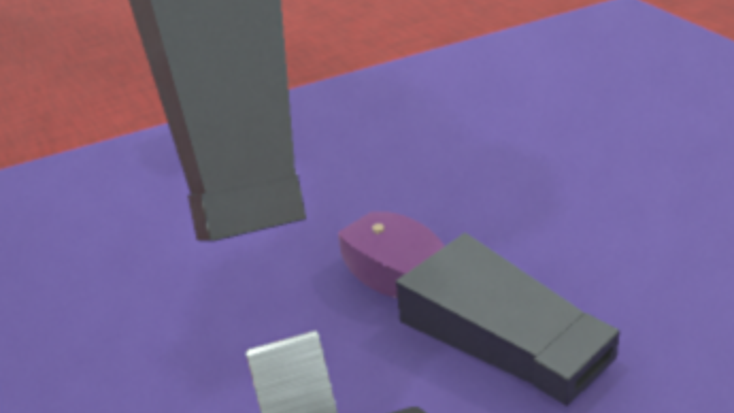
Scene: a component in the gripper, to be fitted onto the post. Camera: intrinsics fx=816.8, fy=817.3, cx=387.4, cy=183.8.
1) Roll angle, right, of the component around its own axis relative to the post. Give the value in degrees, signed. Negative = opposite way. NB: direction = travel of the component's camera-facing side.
17
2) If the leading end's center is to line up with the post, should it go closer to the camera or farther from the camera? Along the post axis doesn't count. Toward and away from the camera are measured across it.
Closer
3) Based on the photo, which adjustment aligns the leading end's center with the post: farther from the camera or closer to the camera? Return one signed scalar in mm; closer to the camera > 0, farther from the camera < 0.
14.7
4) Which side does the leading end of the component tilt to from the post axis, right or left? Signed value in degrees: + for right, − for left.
-3
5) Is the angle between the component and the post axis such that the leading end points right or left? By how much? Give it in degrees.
Left, 3°
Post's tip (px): (281, 340)
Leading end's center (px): (252, 230)
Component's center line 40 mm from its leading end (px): (215, 42)
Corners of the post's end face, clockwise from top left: (246, 349), (314, 330), (316, 331), (247, 351)
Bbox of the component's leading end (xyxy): [195, 219, 308, 242]
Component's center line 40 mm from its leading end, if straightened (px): (206, 44)
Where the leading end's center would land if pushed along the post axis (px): (276, 327)
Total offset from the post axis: 14.7 mm
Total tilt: 3°
